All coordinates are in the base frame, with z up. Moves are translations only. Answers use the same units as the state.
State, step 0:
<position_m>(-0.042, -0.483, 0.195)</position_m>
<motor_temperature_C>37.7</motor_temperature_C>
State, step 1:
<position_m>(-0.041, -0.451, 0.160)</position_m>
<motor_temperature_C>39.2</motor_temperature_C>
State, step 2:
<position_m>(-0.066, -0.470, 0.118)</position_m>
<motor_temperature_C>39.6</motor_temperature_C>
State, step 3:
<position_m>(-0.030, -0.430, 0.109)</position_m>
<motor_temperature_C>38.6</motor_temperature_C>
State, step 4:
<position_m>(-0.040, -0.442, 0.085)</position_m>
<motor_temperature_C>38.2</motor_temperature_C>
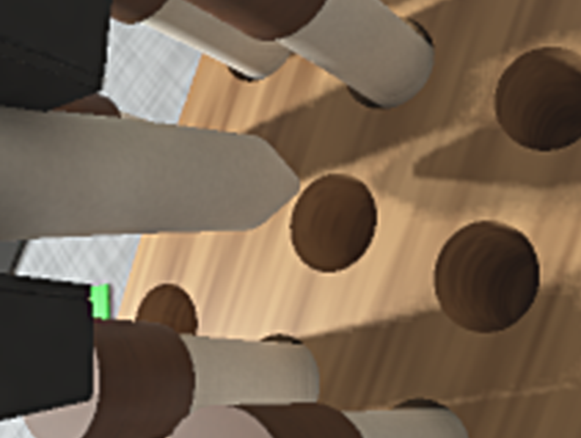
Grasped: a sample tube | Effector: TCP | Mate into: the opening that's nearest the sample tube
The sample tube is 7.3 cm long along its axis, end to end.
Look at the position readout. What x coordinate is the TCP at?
-0.040 m
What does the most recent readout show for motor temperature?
38.2 C
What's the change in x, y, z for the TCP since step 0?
(0.002, 0.041, -0.110)
